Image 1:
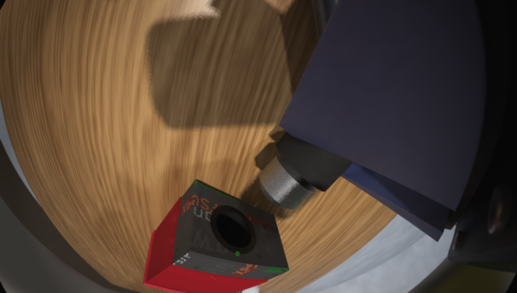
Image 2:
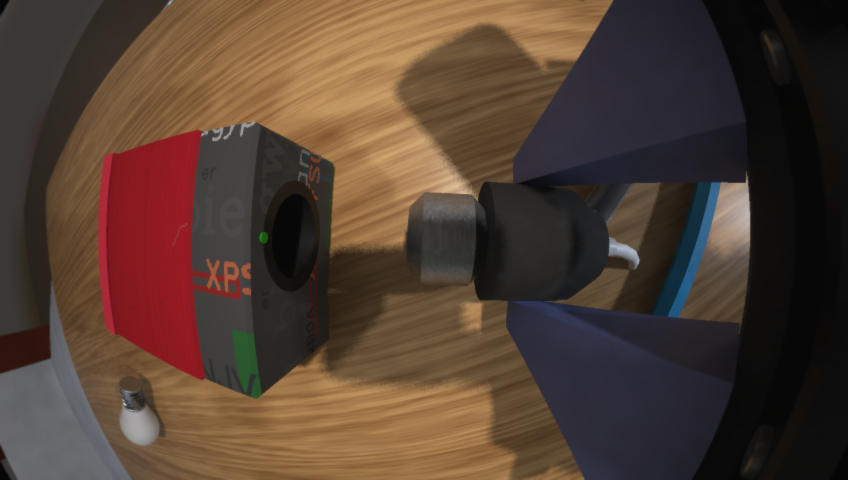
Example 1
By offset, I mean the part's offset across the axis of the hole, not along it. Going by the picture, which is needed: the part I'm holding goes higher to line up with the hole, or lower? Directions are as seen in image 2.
lower
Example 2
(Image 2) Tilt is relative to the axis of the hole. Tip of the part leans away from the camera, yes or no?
No
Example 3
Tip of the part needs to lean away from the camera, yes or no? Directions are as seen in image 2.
Yes
